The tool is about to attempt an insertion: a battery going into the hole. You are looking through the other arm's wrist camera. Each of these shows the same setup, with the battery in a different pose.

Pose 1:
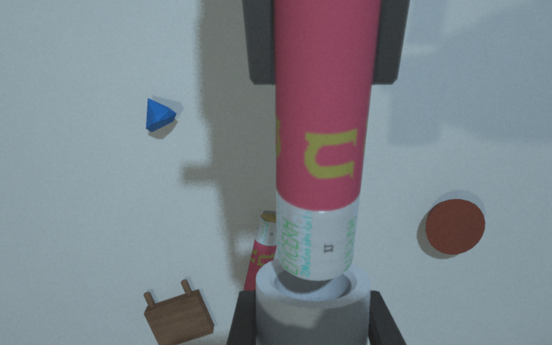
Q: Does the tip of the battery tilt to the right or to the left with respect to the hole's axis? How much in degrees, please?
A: left, 1 deg

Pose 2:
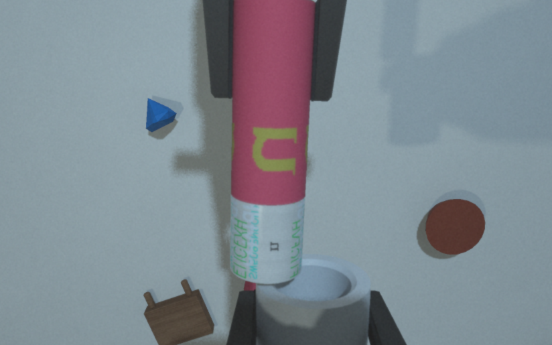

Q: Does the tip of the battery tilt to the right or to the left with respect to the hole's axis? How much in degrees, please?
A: left, 2 deg

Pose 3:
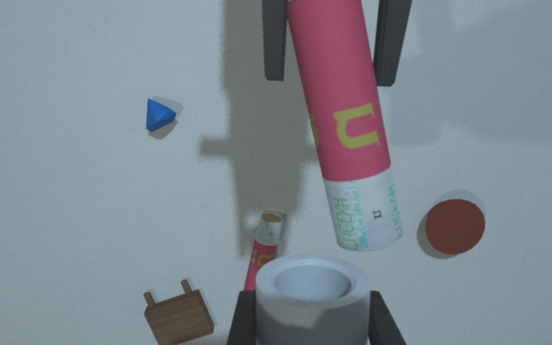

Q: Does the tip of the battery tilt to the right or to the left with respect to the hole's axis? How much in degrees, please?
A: right, 13 deg

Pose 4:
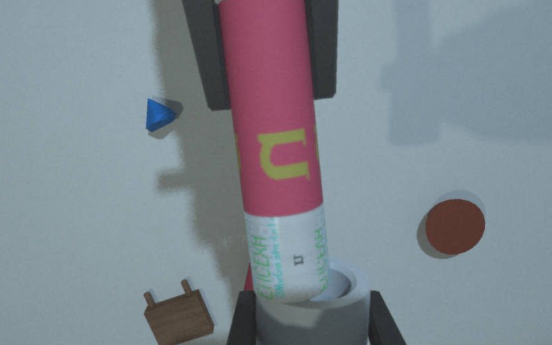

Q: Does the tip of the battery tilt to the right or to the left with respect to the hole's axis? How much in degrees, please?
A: right, 7 deg
